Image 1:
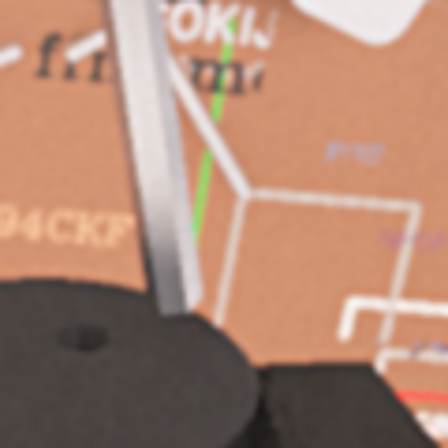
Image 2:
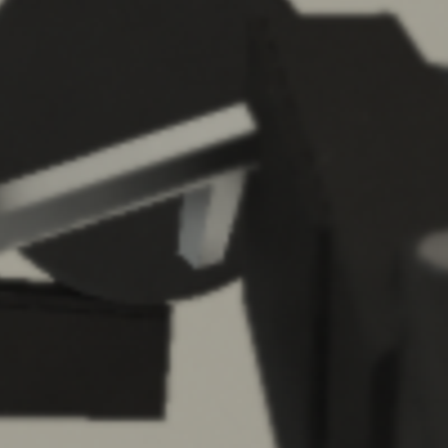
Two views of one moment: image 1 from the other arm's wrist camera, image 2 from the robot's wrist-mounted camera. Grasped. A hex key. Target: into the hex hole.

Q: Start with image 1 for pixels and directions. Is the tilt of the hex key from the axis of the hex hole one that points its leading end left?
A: No
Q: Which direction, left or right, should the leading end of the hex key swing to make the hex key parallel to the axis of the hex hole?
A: Left
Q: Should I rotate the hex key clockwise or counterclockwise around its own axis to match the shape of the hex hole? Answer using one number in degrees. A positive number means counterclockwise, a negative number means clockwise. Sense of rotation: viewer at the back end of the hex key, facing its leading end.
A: -17
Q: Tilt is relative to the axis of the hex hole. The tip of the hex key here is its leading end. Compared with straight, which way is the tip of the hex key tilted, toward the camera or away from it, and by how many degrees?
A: Away from the camera, 5°
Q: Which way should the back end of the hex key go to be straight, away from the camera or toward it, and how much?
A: Away from the camera, 5 degrees.
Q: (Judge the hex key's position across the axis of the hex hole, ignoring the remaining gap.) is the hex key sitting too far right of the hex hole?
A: yes
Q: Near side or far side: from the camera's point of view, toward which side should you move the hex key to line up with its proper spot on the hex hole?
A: Near side
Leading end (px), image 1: (175, 302)
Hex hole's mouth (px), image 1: (83, 337)
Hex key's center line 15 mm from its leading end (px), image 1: (151, 142)
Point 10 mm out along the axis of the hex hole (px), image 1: (86, 228)
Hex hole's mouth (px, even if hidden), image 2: (194, 157)
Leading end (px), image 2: (202, 244)
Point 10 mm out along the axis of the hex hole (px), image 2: (203, 160)
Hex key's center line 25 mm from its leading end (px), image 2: (209, 205)
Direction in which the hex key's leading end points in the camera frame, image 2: [0.09, 0.25, 0.96]
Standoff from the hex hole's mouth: 2.5 mm
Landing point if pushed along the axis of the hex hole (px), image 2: (199, 242)
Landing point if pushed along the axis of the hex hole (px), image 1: (173, 329)
